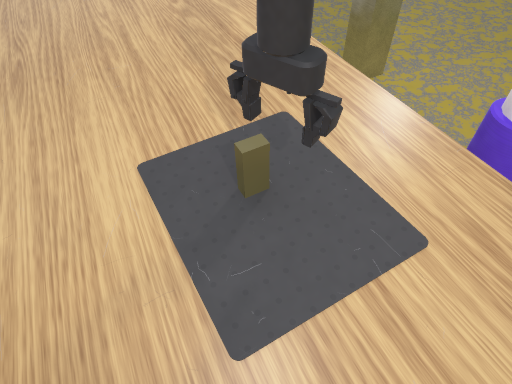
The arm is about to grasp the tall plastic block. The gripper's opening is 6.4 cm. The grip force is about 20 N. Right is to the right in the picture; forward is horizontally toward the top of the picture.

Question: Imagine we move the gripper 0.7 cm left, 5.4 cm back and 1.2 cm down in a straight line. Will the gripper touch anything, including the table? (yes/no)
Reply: yes
